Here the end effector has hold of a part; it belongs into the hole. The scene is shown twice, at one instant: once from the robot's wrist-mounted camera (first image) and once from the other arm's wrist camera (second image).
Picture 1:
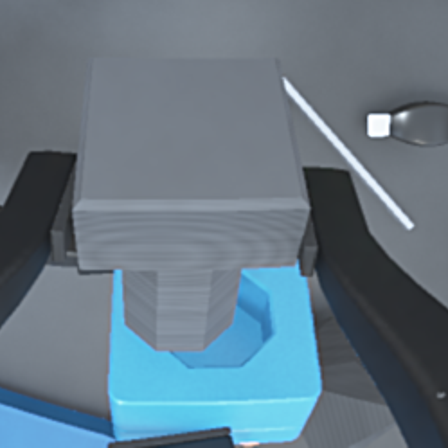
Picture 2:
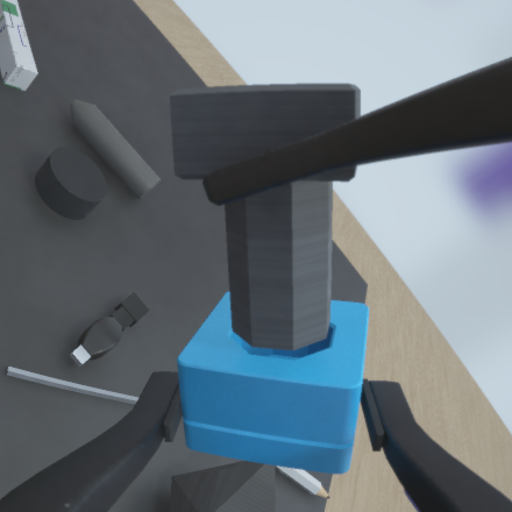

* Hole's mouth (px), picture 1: (212, 313)
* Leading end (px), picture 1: (177, 306)
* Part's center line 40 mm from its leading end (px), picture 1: (186, 155)
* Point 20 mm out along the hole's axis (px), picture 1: (220, 255)
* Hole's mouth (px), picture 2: (282, 330)
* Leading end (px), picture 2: (282, 325)
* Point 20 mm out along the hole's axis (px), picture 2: (284, 243)
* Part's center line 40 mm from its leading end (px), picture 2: (277, 121)
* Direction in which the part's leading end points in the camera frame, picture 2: [0.03, 0.95, 0.32]
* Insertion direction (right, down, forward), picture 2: [-0.01, 0.94, 0.33]
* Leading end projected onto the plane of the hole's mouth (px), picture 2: (281, 345)
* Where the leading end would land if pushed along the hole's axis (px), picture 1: (177, 318)

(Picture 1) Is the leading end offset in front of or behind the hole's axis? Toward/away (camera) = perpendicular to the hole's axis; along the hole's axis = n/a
In front

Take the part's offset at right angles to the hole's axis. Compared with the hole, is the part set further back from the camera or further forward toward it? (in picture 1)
Further forward

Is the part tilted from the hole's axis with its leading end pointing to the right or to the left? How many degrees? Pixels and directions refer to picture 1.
Right, 0.2 degrees

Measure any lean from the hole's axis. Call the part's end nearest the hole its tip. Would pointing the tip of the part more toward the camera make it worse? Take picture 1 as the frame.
Yes

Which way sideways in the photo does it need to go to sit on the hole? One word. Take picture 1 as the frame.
right

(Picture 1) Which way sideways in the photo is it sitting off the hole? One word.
left

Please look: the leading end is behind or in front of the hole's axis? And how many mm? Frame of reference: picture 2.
In front, 7 mm

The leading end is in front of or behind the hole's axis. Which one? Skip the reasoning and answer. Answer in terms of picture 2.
In front
